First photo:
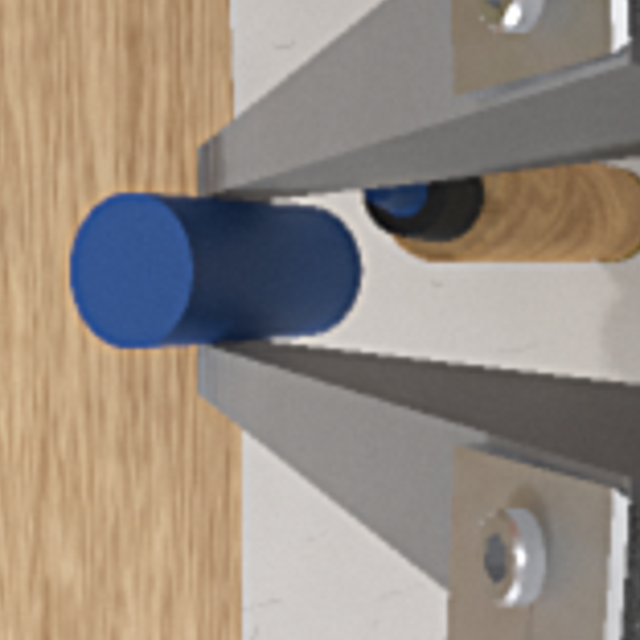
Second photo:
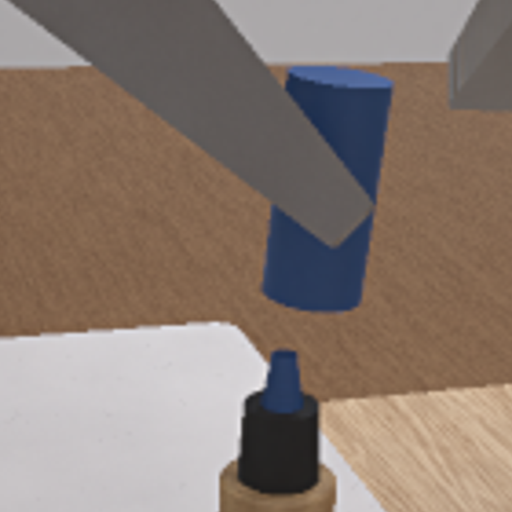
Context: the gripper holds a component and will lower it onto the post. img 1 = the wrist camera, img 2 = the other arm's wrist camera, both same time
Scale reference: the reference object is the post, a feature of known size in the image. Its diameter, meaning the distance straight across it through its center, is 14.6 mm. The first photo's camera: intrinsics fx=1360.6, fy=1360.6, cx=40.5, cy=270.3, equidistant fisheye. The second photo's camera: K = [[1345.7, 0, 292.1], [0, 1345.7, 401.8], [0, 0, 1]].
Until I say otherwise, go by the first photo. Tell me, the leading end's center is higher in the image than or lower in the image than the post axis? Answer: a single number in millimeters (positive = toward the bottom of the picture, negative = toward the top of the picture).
12

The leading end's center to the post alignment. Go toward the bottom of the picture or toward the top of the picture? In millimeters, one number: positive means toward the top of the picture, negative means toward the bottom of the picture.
12

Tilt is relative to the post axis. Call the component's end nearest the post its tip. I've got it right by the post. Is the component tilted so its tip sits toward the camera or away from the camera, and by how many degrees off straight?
Tip toward the camera, 4.2°

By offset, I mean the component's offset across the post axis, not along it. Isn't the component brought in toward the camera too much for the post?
No

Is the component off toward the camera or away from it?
away

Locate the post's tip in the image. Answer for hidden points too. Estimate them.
[377, 187]

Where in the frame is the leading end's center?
[305, 270]

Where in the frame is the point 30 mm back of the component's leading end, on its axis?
[172, 270]

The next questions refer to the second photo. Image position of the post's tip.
[284, 354]

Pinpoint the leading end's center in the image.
[311, 295]

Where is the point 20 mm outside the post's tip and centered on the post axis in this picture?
[290, 239]

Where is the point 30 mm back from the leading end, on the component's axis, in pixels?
[334, 125]

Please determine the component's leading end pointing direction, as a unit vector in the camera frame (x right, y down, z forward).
[-0.12, 0.91, 0.40]

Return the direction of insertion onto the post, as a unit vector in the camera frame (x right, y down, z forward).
[-0.05, 0.91, 0.41]

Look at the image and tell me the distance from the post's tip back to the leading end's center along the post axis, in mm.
6 mm

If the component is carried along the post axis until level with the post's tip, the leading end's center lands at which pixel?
[309, 327]

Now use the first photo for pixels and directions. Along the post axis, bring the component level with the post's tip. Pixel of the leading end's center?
[325, 270]
